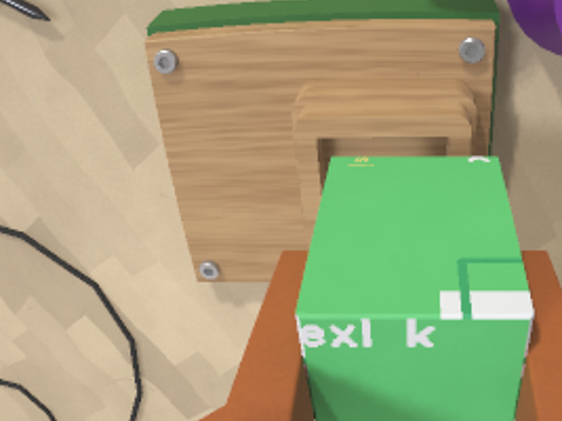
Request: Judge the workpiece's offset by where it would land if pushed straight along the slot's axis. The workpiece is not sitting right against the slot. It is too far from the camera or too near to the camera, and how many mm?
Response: Too near to the camera, by 11.3 mm.
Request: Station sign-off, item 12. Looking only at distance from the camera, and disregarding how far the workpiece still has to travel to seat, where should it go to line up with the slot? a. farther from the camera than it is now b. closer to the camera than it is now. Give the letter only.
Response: a
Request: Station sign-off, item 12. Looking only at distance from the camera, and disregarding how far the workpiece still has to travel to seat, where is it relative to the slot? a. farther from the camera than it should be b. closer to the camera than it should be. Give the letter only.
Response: b
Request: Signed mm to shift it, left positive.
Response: 6.3 mm
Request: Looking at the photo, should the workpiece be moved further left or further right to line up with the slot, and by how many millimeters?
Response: Further left, 6.3 mm
